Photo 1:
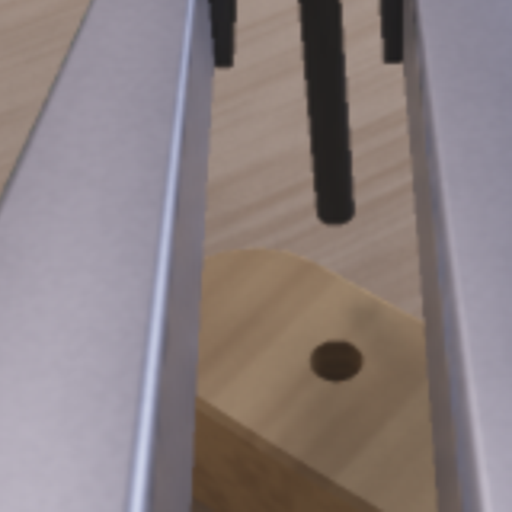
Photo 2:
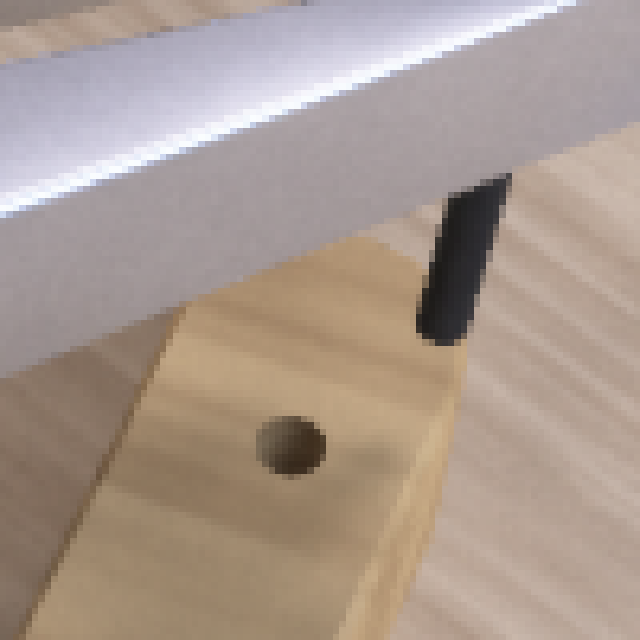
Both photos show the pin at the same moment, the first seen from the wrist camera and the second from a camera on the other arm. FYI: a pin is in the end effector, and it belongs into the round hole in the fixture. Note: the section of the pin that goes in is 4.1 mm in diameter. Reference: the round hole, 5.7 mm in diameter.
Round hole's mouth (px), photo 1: [336, 360]
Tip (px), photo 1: [335, 214]
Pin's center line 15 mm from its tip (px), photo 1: [327, 105]
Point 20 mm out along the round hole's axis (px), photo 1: [332, 238]
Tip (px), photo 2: [441, 327]
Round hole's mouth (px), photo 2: [290, 445]
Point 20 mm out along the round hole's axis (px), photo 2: [311, 283]
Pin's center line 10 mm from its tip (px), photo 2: [466, 236]
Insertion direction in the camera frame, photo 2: [0.03, 0.45, 0.89]
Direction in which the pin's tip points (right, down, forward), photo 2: [-0.04, 0.50, 0.87]
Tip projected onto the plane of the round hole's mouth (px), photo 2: [424, 418]
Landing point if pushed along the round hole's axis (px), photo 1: [337, 283]

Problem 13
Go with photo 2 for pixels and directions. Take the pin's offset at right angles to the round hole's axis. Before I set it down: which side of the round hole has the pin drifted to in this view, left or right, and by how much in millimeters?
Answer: Right, 10.0 millimeters

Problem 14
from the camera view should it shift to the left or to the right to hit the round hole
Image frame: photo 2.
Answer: to the left

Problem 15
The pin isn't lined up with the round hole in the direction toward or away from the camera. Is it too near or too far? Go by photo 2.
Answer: Too far

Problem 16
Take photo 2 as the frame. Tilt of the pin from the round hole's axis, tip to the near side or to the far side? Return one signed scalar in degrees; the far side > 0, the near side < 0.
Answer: -3.8

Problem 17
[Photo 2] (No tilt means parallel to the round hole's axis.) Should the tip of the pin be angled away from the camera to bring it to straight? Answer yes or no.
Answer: yes

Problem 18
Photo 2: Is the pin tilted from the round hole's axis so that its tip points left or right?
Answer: Left

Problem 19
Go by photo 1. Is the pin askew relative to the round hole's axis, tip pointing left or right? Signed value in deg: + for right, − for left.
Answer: 2.0
